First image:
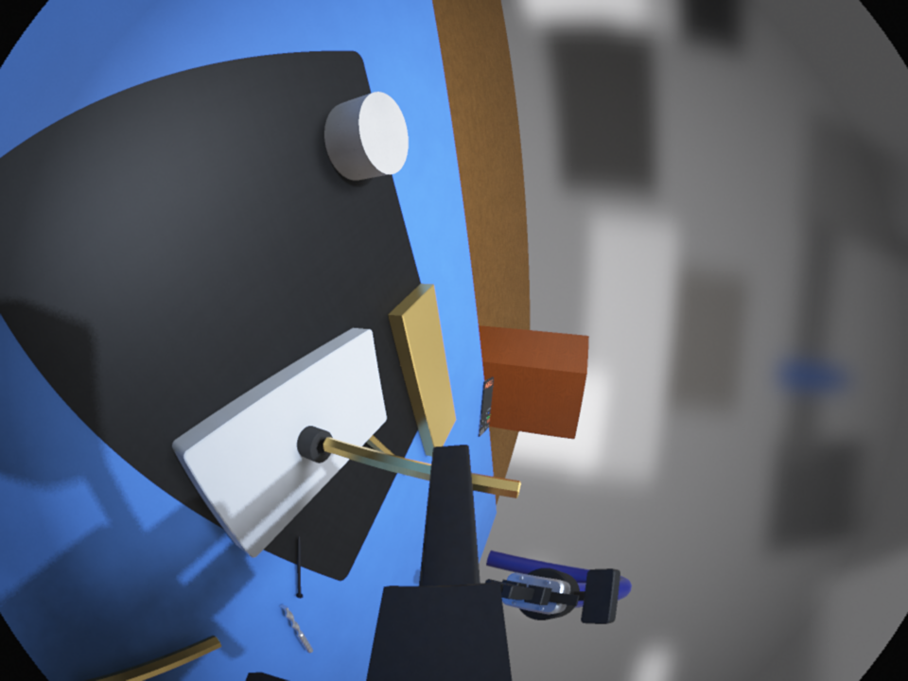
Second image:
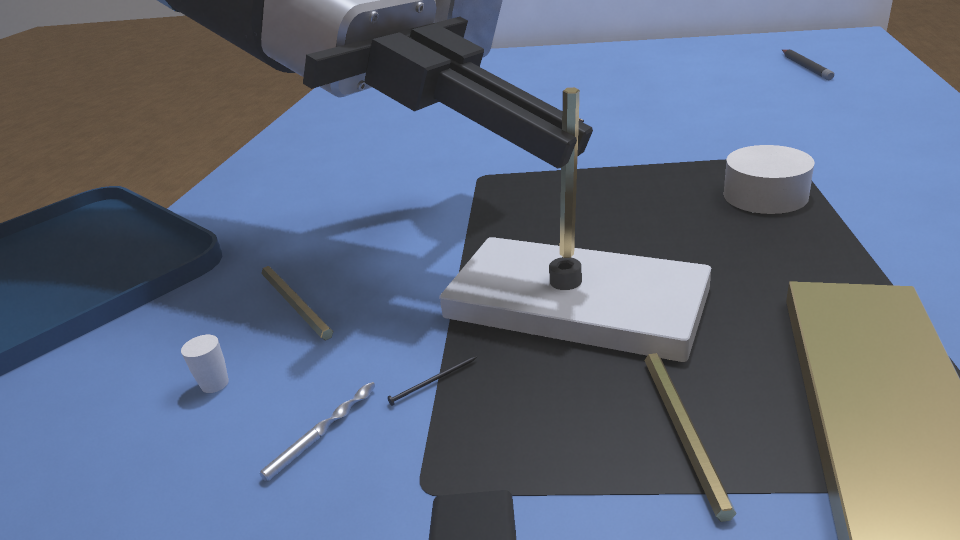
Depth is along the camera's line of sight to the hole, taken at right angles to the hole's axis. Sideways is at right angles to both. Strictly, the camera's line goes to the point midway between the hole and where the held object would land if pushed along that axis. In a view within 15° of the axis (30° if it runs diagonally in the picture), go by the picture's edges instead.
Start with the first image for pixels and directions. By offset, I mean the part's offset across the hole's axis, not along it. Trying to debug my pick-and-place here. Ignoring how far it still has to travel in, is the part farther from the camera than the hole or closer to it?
Closer
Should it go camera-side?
No.
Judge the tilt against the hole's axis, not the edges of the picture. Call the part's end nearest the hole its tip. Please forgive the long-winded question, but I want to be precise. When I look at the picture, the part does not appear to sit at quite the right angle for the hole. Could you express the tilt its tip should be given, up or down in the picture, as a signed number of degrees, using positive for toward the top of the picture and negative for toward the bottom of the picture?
+2°
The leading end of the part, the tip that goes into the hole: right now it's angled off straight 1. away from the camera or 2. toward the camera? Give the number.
2
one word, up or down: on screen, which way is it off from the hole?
up
